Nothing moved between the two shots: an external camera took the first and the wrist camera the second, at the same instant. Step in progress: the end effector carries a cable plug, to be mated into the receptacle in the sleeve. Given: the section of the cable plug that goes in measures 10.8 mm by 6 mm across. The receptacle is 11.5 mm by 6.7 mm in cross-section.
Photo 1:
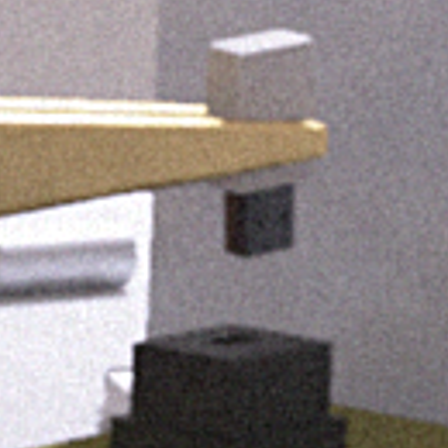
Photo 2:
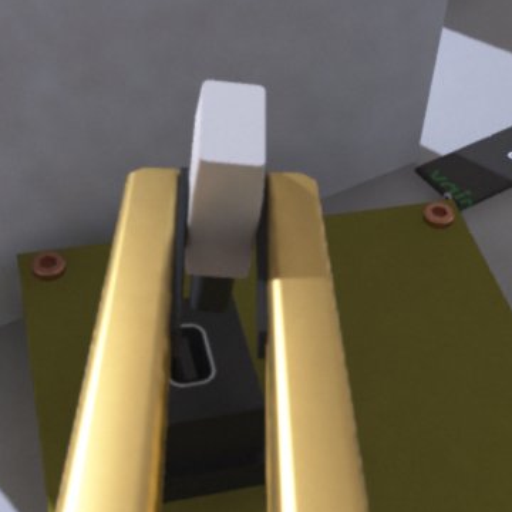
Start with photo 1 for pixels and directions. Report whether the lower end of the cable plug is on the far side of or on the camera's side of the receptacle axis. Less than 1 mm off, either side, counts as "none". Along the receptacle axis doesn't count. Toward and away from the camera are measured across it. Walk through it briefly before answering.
Photo 1: tip at (258, 249), receptacle at (232, 341)
Photo 2: tip at (210, 283), receptacle at (186, 354)
Let g be the gap along the axis, d the offset away from photo 1's camera, and s the offset to the right in photo 1
s ≈ 3.3 mm
In photo 1 it looks 14.2 mm out along the axis: 0.98 g + 0.19 d = 14.2
In photo 2 it looks 3.6 mm across the axis (right is positive): -0.73 d + 0.68 s = 3.6
Solving: g = 14.8 mm, d = -1.9 mm
So: camera's side
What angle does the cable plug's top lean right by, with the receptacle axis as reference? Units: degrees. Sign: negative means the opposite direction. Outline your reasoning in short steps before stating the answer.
Tip at (258, 249)
30 mm back along its center line: (261, 58)
If it were straight, that would be at (268, 53)
The difference has a component of 7.3 px left
At about 6.78 px/mm, that's 7.3 / 6.78 = 1.1 mm
Its top leans asin(1.1 / 30) = 2° that way, so its tip points right
So: -2
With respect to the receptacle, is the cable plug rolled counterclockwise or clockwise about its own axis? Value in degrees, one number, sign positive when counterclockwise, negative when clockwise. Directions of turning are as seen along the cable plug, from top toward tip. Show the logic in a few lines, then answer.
Across its tip, its midline runs from (231, 255) to (286, 243)
Matched to the receptacle, that would run from (236, 257) to (280, 241)
So it's rolled about 13° clockwise
So: -13
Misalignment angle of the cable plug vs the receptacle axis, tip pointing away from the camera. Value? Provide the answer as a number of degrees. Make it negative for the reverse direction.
8
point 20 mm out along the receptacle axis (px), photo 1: (238, 213)
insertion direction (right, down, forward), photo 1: [-0.01, 0.98, 0.19]
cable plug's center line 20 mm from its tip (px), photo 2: (223, 190)
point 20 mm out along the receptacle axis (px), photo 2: (185, 263)
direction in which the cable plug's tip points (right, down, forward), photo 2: [-0.16, 0.59, 0.79]
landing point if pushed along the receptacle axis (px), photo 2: (209, 349)
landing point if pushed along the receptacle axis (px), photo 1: (254, 344)
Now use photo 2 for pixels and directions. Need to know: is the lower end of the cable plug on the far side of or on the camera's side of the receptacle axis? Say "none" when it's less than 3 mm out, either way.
none
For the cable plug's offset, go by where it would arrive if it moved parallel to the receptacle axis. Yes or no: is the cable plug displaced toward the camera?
No
